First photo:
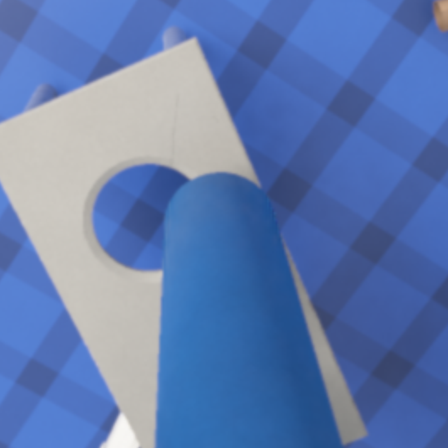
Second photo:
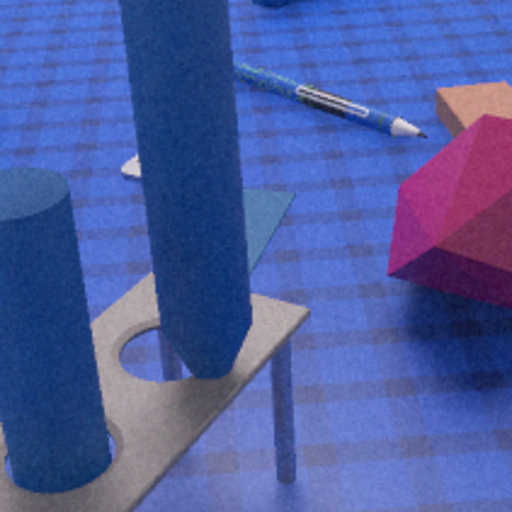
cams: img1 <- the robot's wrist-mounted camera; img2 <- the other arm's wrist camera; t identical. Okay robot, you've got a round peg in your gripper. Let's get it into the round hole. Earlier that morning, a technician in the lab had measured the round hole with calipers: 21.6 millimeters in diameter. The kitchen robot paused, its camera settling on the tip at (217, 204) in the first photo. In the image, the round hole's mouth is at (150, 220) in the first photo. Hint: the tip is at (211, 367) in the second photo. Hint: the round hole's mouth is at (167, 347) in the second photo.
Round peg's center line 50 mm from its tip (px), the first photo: (231, 319)
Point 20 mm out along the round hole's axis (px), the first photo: (149, 260)
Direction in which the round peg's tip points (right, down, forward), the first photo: [-0.01, -0.31, 0.95]
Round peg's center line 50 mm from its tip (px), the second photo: (189, 152)
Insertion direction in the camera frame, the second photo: [0.05, 0.86, 0.51]
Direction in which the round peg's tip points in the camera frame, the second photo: [0.06, 0.87, 0.49]
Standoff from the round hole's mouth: 0.3 mm
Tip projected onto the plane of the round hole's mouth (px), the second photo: (211, 368)
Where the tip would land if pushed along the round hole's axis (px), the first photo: (217, 204)
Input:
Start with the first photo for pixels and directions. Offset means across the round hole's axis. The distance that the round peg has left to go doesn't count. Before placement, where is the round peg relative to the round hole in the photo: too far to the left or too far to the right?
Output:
It's too far to the right.
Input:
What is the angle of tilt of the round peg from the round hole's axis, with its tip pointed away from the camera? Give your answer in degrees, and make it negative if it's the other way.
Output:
+0.4
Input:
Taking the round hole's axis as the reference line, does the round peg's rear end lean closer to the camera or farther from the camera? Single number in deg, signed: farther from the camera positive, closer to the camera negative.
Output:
-0.4
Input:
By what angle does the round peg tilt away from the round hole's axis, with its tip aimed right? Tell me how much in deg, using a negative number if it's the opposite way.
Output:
+1.3
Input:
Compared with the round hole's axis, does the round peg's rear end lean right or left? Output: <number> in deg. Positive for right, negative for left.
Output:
-1.3
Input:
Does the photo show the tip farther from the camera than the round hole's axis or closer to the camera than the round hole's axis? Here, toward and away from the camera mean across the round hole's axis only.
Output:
Closer
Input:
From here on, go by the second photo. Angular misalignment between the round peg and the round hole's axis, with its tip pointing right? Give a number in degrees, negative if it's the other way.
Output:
+0.4
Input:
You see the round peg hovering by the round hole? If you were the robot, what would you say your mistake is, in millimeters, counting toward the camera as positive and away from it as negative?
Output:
+9.2 mm
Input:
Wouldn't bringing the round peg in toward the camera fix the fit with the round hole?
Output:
No
